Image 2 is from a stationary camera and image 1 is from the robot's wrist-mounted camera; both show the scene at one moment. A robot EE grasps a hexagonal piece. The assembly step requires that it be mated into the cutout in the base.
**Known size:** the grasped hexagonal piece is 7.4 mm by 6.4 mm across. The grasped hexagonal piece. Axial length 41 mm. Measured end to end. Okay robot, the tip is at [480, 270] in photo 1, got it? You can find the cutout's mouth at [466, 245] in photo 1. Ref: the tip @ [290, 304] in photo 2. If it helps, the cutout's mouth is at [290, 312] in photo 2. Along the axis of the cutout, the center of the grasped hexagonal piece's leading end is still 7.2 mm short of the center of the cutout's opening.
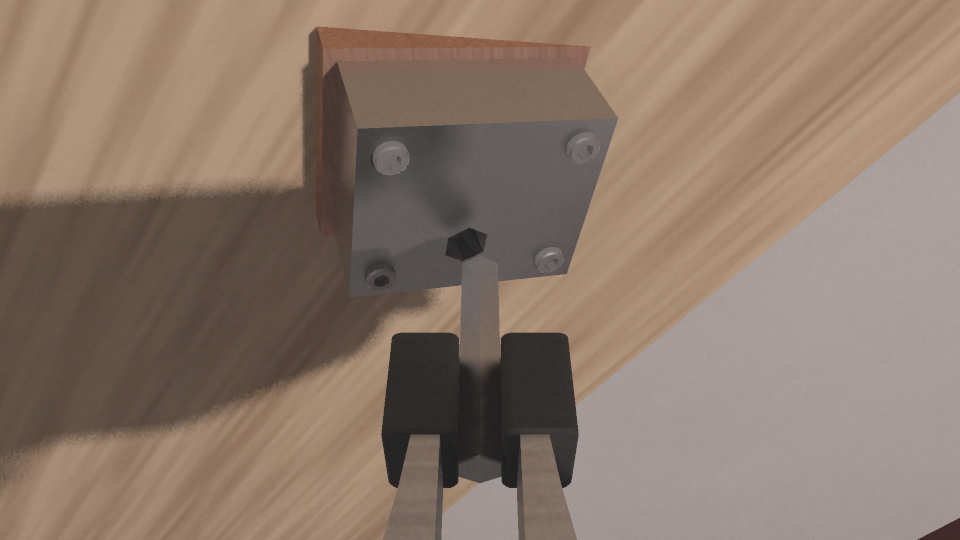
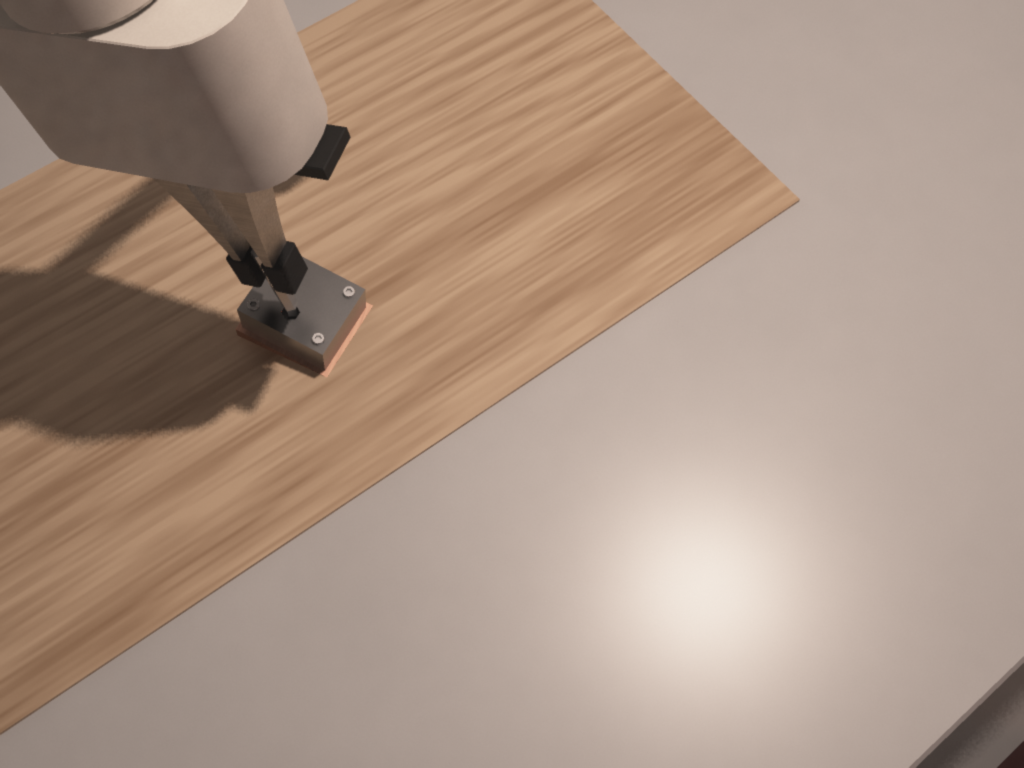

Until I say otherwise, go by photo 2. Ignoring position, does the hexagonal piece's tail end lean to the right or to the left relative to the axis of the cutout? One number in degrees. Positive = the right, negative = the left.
-11.9
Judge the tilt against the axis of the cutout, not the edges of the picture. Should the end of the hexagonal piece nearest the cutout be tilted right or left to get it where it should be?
left
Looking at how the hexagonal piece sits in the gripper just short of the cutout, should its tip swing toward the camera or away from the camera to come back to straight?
Its tip should swing 11.9° away from the camera.
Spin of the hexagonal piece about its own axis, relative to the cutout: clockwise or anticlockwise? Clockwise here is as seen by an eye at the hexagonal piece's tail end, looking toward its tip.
anticlockwise
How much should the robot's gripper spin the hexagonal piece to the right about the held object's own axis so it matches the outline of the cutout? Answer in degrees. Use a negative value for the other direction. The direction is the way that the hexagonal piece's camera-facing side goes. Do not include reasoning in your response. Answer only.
-8.7
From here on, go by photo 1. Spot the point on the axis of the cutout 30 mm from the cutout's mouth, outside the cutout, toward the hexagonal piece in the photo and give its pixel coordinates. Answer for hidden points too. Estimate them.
[516, 371]
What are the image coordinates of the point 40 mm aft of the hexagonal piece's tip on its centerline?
[480, 463]
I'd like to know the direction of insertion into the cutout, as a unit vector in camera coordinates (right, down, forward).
[-0.28, -0.70, 0.65]
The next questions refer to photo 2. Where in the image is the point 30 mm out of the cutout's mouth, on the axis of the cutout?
[284, 282]
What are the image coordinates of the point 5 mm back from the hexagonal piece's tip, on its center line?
[287, 298]
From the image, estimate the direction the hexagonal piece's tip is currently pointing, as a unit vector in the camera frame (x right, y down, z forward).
[0.14, 0.49, 0.86]
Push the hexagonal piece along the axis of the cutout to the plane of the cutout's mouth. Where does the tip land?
[292, 311]
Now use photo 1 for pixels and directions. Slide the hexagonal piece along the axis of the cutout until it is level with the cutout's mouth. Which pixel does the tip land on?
[469, 242]
